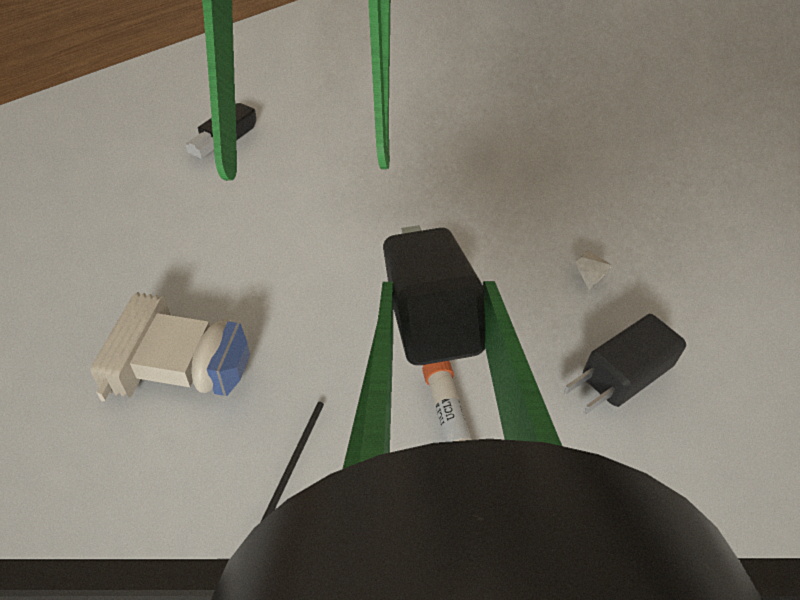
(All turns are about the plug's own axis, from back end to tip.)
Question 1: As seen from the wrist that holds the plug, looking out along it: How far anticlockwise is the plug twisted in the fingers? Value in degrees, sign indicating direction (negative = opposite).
+7

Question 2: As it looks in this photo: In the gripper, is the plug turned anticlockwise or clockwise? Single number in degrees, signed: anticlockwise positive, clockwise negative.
+7

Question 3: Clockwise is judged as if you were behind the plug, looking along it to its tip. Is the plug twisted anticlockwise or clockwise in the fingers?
anticlockwise

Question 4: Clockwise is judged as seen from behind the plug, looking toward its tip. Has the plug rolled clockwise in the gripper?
no
